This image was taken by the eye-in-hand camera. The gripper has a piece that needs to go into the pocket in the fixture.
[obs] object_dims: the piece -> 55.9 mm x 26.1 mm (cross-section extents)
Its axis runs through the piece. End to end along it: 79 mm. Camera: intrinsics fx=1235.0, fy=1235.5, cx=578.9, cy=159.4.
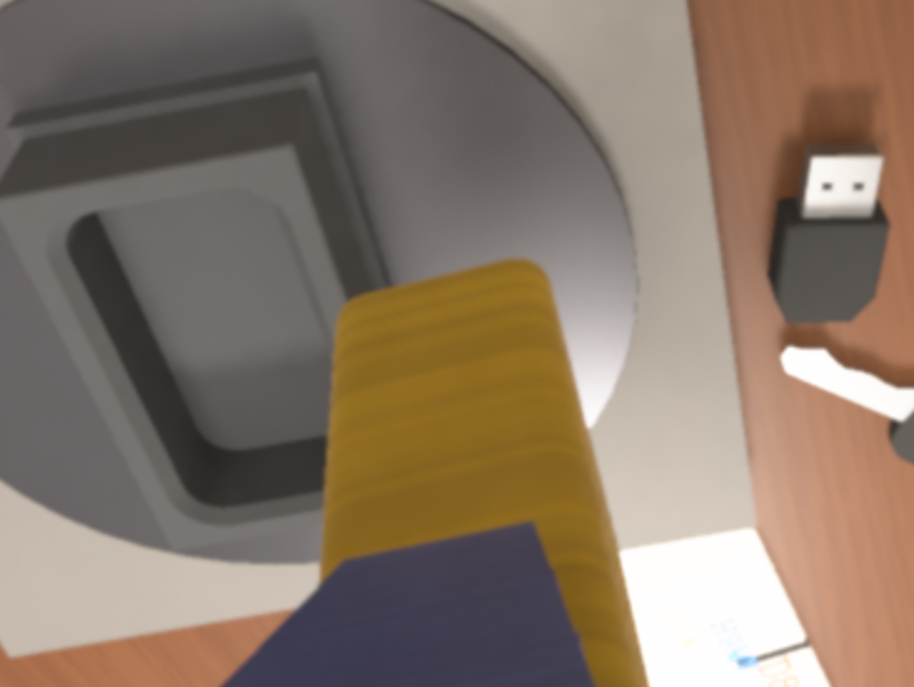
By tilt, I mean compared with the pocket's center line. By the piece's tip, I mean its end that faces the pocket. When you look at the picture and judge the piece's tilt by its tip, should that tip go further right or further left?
The tip should go further right.
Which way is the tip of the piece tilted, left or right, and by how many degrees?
Left, 3 degrees
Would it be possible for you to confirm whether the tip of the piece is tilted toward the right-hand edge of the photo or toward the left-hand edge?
It is tilted toward the left-hand edge.
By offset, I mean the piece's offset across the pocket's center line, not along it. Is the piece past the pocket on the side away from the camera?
No
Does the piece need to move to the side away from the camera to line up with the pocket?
Yes
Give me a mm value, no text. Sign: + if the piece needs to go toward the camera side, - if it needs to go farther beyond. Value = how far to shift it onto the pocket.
-15
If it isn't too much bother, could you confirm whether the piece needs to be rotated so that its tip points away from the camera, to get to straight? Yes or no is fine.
No
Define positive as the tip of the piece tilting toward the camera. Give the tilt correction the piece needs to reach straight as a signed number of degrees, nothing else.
6
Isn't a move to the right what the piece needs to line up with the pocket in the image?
No
